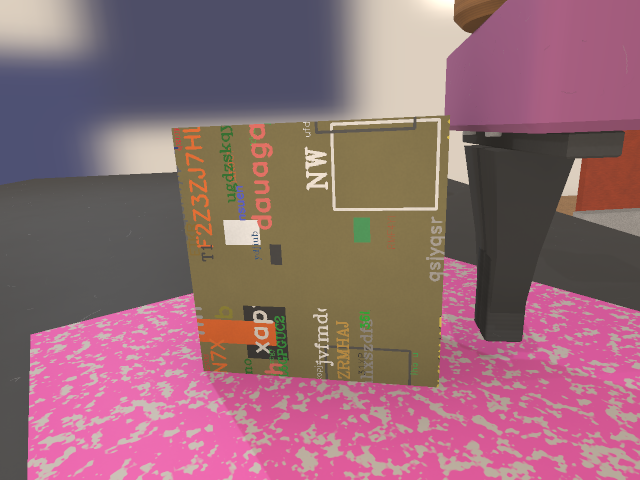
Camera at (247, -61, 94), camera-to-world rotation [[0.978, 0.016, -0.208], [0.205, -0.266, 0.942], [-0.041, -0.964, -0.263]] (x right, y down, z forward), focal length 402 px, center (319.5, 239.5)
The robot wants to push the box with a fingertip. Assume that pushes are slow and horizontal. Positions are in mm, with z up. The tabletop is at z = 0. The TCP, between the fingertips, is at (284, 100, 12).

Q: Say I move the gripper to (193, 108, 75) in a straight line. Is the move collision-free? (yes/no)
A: no
